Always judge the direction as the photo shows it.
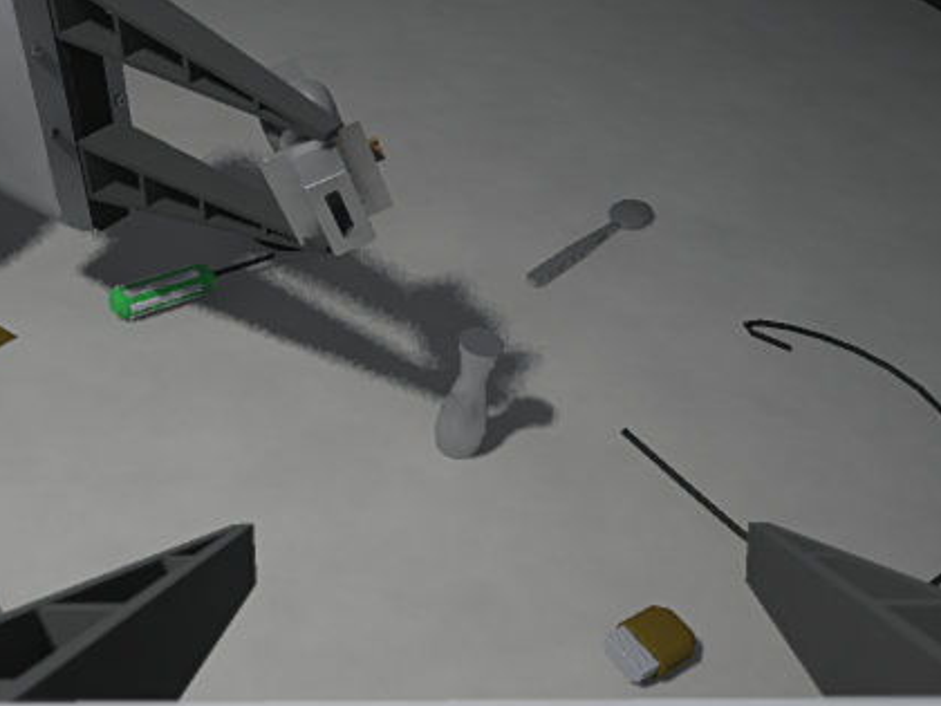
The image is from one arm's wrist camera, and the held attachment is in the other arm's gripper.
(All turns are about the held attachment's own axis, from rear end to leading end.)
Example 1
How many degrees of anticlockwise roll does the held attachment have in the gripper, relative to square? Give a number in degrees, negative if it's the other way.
21
